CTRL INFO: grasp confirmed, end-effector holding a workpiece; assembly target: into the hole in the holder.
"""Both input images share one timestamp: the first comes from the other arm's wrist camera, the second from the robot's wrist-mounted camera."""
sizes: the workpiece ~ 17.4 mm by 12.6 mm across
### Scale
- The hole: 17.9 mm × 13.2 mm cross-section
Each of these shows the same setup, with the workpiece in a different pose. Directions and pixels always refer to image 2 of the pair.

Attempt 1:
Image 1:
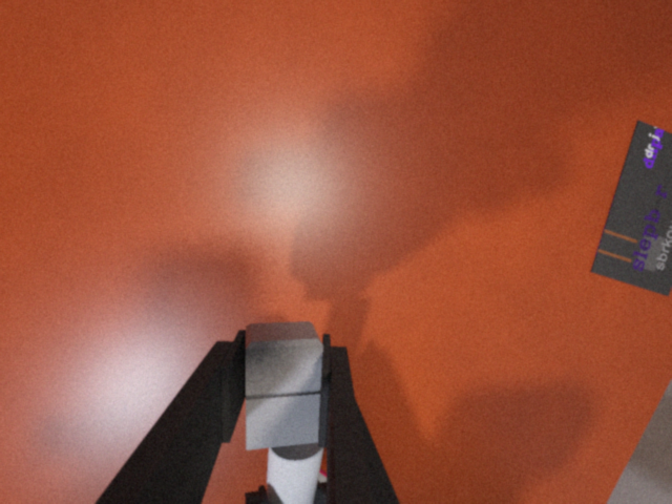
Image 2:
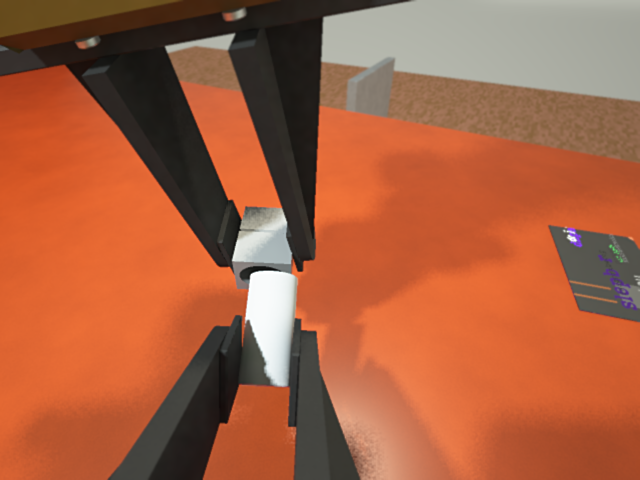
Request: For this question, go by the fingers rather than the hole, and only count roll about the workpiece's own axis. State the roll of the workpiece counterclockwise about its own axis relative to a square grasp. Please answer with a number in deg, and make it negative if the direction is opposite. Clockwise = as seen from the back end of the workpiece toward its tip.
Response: 0
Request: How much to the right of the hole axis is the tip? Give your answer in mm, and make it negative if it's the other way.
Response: 4.3
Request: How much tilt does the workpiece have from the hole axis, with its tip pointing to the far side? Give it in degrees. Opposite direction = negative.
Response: -20
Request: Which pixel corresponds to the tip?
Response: (274,276)
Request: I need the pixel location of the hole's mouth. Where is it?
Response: (262,276)
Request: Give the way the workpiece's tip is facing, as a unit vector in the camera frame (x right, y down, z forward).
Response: [0.05, -0.91, 0.40]

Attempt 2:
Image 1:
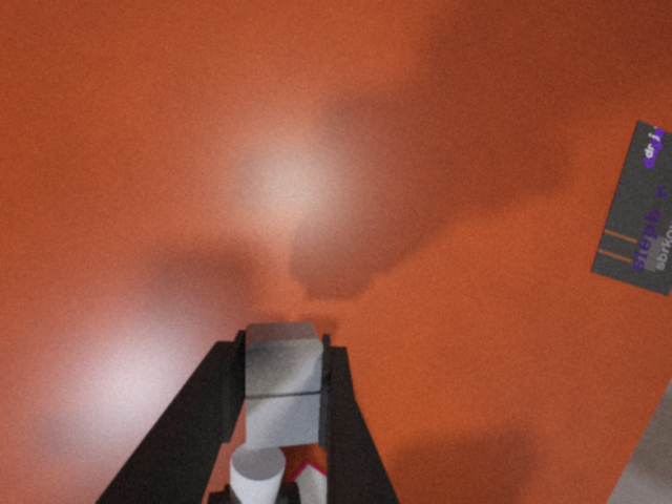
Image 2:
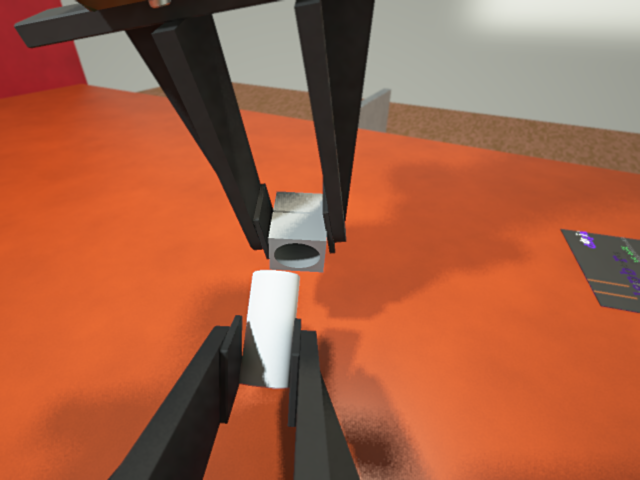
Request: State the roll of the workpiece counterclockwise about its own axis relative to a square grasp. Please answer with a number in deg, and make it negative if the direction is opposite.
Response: 12
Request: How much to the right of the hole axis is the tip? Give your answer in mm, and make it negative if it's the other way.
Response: -6.9
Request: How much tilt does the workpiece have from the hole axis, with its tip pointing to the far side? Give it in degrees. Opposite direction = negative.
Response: -31
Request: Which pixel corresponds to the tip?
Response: (276,274)
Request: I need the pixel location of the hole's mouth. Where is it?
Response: (297,255)
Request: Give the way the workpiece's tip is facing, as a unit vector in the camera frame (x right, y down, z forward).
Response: [0.08, -0.95, 0.30]

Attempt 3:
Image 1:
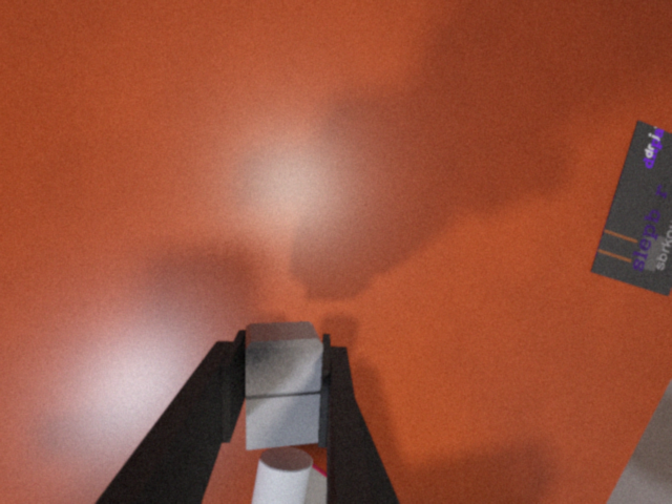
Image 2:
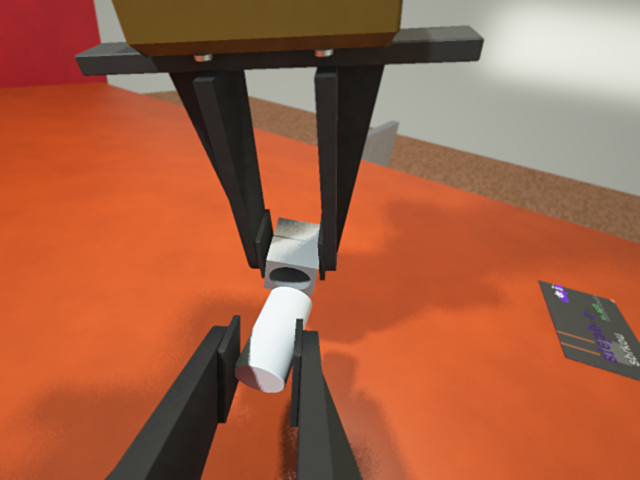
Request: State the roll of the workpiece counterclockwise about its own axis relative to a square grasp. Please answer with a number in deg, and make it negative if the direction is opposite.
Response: -6
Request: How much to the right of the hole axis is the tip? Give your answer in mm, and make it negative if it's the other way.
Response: 2.1
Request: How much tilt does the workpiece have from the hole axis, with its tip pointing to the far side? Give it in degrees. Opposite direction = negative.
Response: 3
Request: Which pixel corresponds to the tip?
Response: (291,299)
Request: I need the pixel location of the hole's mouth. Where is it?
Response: (289,278)
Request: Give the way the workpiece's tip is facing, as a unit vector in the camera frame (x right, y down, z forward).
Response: [0.23, -0.54, 0.81]

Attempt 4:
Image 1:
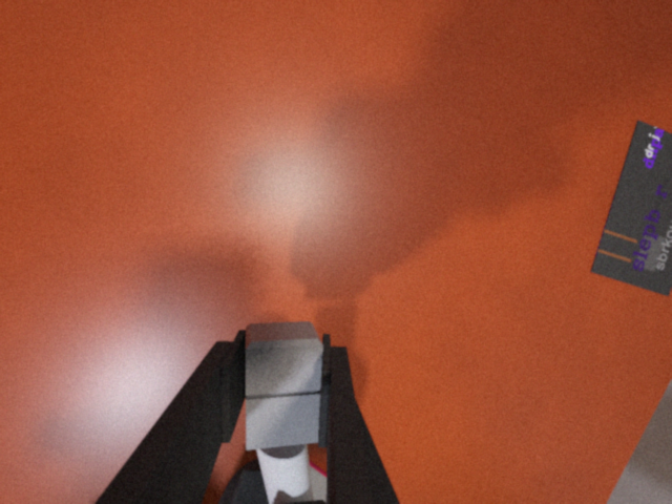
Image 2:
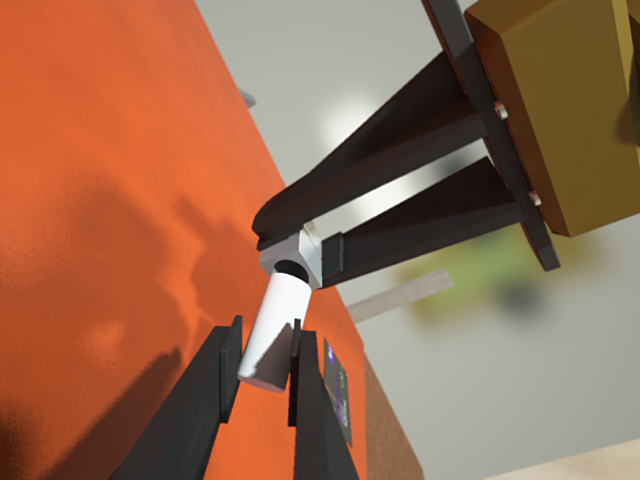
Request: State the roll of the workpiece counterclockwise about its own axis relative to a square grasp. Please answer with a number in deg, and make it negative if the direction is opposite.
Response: -28
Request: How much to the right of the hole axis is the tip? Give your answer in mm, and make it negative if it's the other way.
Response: 0.0
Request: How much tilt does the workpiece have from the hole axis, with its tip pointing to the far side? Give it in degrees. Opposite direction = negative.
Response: -17
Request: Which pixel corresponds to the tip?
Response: (290,283)
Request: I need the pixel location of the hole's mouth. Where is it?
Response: (291,275)
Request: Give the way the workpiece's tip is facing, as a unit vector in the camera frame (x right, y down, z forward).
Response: [0.24, -0.81, 0.54]

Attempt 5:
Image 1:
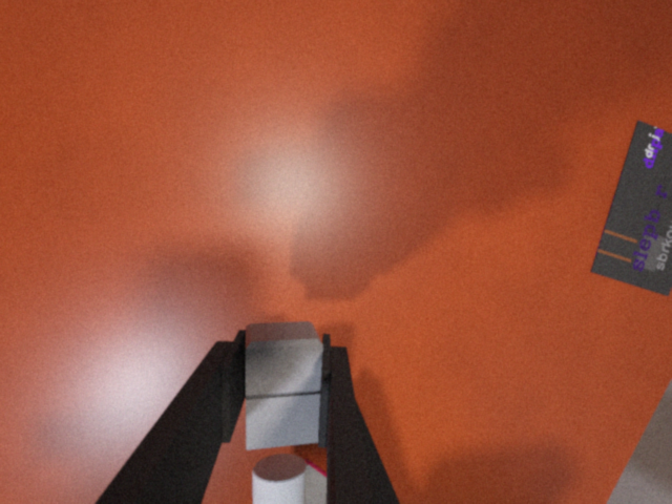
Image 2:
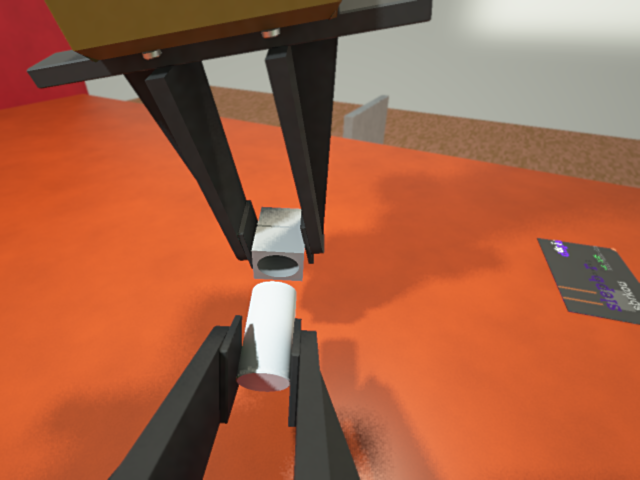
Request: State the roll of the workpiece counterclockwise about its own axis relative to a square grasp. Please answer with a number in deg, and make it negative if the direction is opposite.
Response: 0
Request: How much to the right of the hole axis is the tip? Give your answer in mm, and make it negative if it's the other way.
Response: 0.0
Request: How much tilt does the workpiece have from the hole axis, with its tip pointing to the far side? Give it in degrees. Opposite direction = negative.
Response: 0
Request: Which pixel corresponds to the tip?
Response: (274,291)
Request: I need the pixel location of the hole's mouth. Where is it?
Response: (278,266)
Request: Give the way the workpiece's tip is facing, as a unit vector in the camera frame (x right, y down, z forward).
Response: [0.02, -0.65, 0.76]
